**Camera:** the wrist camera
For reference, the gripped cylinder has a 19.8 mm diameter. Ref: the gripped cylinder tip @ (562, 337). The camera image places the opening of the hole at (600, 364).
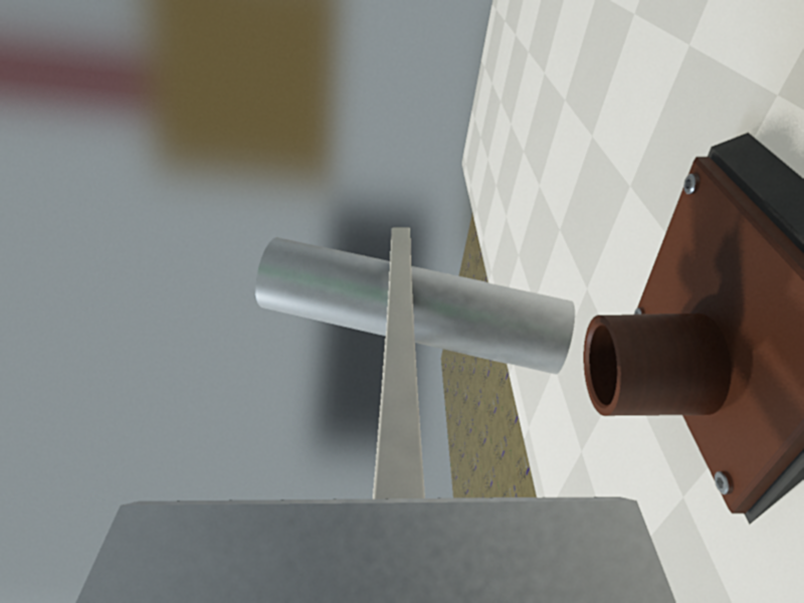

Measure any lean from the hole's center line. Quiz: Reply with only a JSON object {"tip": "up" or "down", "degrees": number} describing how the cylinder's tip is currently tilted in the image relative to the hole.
{"tip": "down", "degrees": 14}
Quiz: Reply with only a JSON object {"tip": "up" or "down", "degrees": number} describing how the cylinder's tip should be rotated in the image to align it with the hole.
{"tip": "up", "degrees": 14}
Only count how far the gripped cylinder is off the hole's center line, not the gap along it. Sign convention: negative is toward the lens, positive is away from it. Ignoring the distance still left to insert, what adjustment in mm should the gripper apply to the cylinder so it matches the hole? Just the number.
7.8
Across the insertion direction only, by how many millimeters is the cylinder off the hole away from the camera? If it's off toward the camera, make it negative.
-7.8 mm
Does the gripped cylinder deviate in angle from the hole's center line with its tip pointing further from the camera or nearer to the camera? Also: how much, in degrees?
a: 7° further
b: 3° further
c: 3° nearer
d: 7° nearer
c
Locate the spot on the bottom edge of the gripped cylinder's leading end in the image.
(555, 374)
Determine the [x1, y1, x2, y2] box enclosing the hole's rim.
[586, 325, 616, 405]
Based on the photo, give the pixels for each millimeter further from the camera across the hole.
1.3
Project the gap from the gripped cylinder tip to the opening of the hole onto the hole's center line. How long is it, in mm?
12.2 mm
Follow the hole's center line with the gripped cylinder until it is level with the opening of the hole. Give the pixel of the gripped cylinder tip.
(609, 336)
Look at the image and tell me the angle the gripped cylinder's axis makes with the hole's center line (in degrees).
14°
